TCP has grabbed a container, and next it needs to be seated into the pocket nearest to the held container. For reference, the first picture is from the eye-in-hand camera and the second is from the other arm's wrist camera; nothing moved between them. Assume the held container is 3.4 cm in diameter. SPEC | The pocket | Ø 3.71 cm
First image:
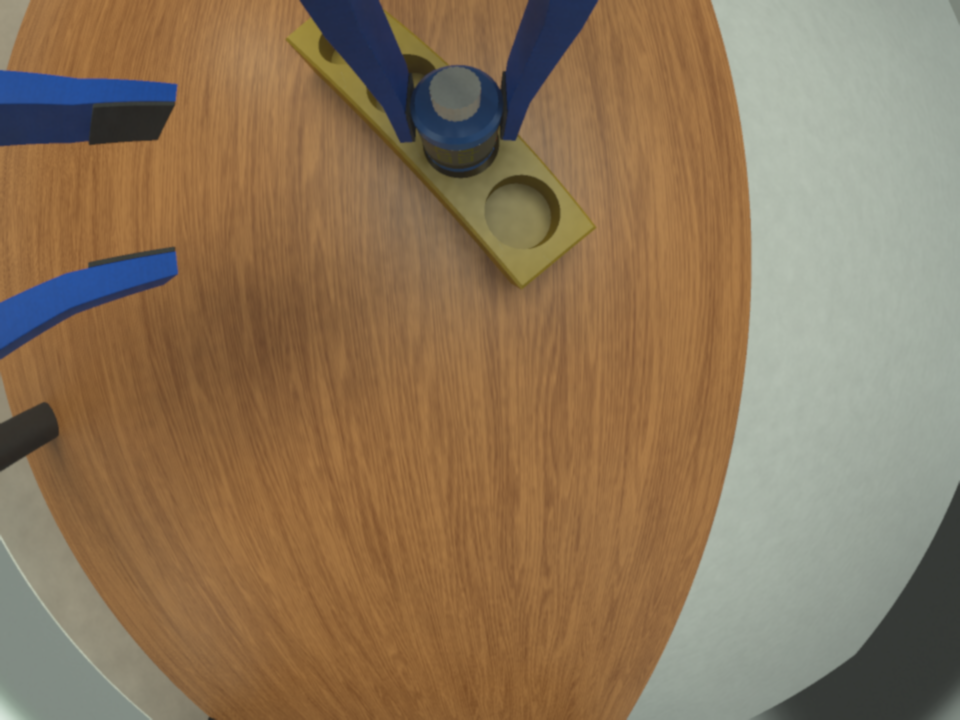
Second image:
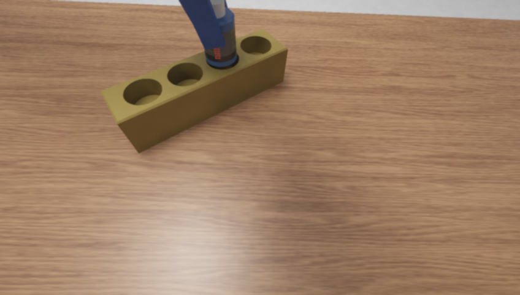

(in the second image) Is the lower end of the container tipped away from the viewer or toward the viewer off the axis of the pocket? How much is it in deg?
0°

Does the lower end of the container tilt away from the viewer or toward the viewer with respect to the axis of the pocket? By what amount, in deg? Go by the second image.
0°

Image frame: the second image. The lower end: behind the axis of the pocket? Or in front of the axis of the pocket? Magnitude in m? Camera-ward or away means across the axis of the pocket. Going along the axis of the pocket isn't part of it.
in front, 0.0003 m

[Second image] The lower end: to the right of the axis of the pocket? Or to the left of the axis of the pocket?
left

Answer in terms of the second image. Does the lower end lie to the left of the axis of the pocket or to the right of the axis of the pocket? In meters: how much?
left, 0.0013 m
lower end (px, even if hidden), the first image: (459, 139)
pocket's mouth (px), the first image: (461, 142)
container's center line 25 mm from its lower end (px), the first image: (458, 122)
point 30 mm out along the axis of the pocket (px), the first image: (459, 121)
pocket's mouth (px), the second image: (222, 58)
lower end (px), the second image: (221, 58)
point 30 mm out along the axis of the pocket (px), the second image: (219, 33)
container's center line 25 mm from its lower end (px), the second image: (219, 37)
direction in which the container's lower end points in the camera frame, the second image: [-0.04, 0.54, 0.84]
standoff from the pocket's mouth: 0.0011 m
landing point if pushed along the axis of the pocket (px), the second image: (221, 59)
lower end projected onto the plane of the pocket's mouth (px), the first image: (459, 140)
